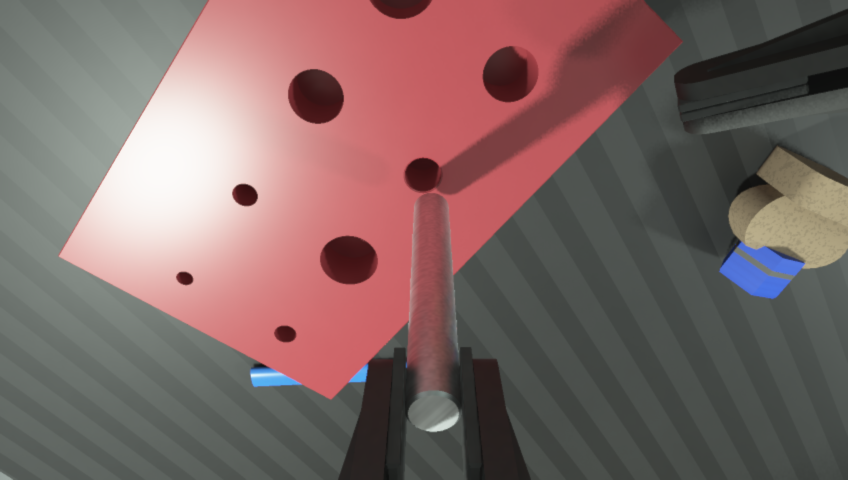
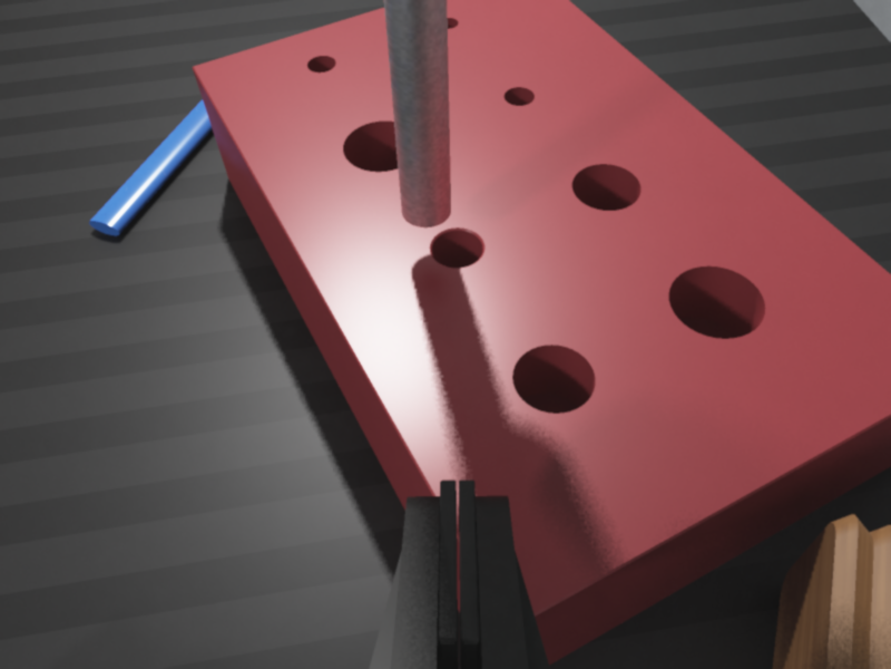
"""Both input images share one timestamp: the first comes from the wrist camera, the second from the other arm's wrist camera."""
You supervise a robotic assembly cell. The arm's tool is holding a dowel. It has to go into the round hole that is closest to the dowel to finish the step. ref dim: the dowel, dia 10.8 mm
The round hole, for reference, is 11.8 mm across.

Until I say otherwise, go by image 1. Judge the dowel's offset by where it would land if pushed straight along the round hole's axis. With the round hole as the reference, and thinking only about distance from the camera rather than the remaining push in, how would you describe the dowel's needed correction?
Closer to the camera

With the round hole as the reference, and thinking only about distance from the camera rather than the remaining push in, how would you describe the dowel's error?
Further from the camera than the target

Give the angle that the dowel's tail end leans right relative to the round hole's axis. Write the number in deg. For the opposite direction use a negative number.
-2

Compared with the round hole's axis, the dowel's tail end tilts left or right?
Left

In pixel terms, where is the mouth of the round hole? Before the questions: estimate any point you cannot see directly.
(423, 175)

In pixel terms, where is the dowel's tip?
(431, 207)

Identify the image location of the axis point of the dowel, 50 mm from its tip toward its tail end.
(432, 305)

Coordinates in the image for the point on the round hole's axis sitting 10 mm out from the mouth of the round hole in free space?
(424, 188)

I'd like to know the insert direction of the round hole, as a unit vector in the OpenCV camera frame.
[-0.03, -0.50, 0.86]

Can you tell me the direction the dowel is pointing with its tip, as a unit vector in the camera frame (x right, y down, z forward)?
[0.01, -0.51, 0.86]

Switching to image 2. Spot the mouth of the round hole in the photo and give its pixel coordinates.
(457, 247)

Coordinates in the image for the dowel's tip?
(426, 212)

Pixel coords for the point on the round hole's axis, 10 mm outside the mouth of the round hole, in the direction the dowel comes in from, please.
(456, 215)

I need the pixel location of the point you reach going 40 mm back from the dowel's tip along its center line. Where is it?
(417, 44)

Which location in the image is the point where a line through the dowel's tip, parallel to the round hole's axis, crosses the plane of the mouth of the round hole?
(428, 246)

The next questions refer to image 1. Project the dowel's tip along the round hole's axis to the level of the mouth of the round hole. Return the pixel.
(429, 192)

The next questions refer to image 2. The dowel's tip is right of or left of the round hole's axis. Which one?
Left

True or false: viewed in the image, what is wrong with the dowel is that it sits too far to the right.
False
